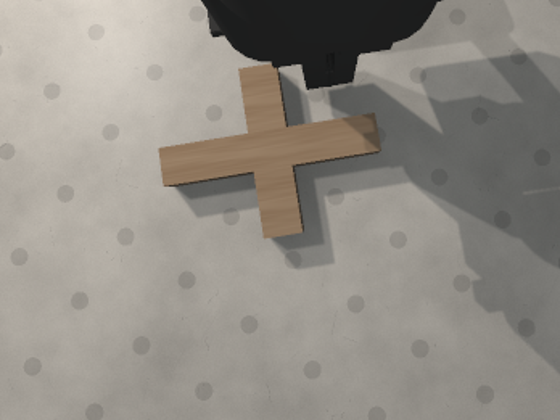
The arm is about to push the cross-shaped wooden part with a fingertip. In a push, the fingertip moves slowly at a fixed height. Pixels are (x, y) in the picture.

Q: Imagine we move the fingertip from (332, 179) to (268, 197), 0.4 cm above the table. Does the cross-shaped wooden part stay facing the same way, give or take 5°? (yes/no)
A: no
